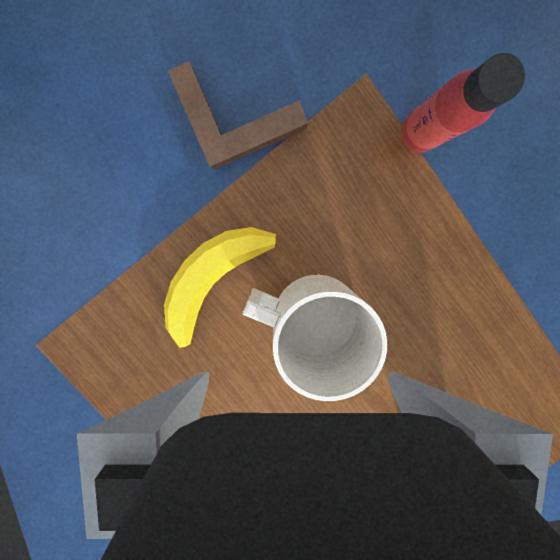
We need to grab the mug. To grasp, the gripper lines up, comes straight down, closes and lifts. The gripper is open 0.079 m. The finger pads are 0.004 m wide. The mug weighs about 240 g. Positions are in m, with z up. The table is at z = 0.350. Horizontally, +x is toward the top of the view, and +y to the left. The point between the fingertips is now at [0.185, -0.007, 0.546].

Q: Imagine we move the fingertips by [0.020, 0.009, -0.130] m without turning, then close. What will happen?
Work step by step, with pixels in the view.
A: Open fingertips: [228, 282] and [326, 283]
Their height above the table: 0.065 m
Way in: a finger hits the mug at [331, 292].
Answer: A finger hits the mug on the way in.

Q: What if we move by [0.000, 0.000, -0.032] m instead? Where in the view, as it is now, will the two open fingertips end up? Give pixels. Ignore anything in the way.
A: [220, 350] and [369, 351]

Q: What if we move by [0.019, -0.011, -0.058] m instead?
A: [245, 303] and [377, 304]

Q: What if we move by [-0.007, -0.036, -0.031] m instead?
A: [289, 364] and [437, 364]

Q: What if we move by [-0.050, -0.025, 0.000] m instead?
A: [266, 478] and [436, 478]

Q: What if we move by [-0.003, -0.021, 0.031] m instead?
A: [251, 421] and [475, 422]

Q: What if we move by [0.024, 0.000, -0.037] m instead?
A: [220, 304] and [368, 305]

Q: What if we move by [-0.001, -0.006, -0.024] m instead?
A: [229, 358] and [384, 359]
